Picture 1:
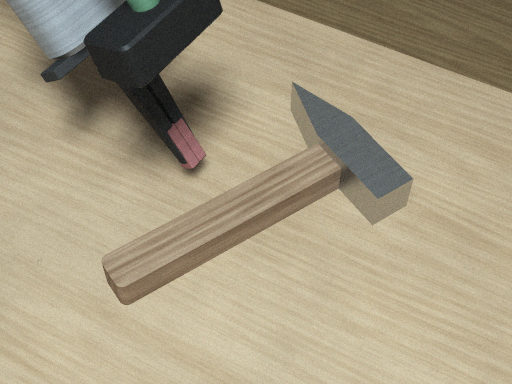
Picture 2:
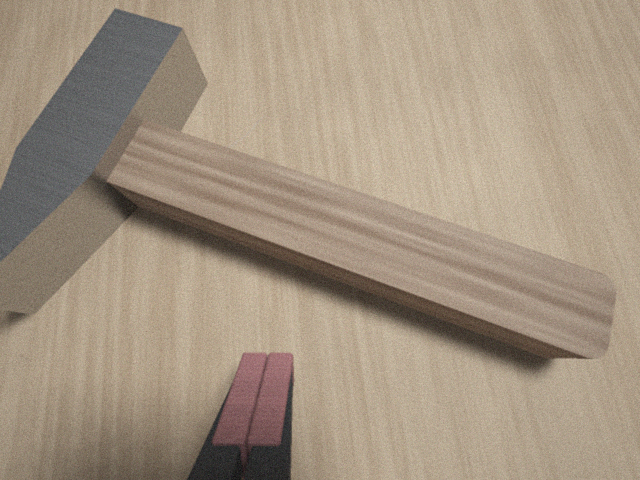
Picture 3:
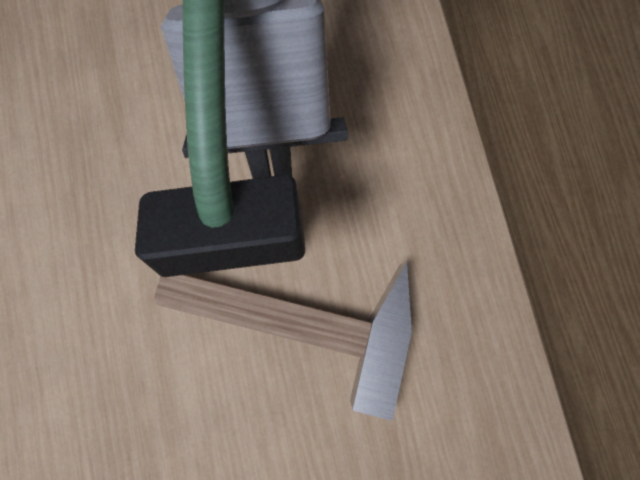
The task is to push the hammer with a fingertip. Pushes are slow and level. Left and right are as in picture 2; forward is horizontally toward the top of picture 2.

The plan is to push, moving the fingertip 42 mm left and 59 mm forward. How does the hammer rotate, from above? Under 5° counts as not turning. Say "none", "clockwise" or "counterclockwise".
counterclockwise
